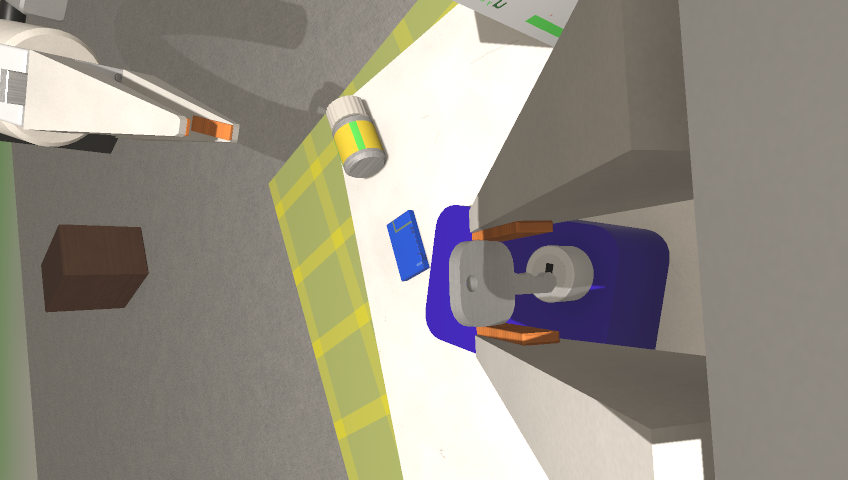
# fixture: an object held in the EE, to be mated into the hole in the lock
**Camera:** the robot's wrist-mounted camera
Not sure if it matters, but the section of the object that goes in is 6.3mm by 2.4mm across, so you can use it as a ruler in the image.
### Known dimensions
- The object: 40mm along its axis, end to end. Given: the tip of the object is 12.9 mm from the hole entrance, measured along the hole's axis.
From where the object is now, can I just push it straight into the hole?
No. Twist the object 13 degrees clockwise, as seen from its back end. Move the object 0.0021 m toward the top of the picture and 0.0099 m away from the viewer. Then guide it straight in.
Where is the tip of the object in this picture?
[552, 280]
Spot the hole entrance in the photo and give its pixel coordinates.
[548, 273]
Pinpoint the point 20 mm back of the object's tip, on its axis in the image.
[508, 282]
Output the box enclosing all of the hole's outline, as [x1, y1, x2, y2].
[543, 262, 553, 285]
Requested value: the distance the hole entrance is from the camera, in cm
18.0 cm
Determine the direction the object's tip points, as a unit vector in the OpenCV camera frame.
[0.72, 0.03, 0.70]
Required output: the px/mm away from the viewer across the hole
2.8
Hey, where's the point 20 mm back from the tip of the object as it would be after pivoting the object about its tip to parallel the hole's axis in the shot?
[508, 283]
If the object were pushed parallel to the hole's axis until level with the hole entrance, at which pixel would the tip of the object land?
[577, 279]
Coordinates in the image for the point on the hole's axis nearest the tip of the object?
[523, 274]
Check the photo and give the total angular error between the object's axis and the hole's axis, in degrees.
1 degree
